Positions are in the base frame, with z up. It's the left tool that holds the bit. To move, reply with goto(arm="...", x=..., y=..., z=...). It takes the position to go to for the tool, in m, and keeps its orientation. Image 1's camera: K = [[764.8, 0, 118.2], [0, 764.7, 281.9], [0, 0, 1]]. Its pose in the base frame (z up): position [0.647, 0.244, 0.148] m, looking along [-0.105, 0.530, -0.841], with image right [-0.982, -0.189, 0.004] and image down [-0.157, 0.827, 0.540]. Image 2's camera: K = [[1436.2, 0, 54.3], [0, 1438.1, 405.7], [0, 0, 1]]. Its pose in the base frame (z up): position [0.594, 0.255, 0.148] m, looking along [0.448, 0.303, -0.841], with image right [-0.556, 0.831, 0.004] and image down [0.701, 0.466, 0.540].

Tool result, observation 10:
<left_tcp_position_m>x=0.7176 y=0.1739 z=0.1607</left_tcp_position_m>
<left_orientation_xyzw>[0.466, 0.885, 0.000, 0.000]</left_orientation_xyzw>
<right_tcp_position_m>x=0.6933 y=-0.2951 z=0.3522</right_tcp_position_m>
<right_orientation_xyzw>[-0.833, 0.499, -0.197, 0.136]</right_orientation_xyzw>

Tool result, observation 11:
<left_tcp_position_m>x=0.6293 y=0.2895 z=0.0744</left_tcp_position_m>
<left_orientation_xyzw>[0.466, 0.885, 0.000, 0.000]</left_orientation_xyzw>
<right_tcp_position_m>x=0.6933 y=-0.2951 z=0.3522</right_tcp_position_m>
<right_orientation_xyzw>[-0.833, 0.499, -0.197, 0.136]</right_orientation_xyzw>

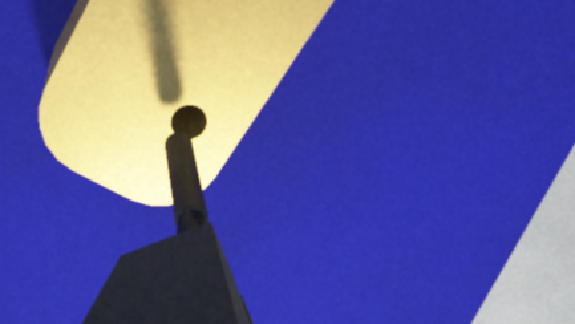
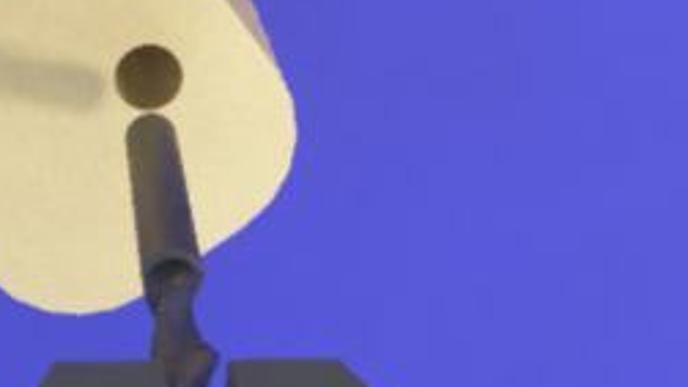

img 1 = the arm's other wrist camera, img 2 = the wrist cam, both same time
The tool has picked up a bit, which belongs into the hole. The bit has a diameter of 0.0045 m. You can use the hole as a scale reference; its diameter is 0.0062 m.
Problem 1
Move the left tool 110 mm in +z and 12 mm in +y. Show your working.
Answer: Now at x=0.6293 y=0.2895 z=0.0744
Move by x=0.0000 y=0.0120 z=0.1100
x: 0.6293 + 0.0000 = 0.6293
y: 0.2895 + 0.0120 = 0.3015
z: 0.0744 + 0.1100 = 0.1844
=> goto(arm="left", x=0.6293, y=0.3015, z=0.1844)

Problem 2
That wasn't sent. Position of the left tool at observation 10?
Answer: x=0.7176 y=0.1739 z=0.1607
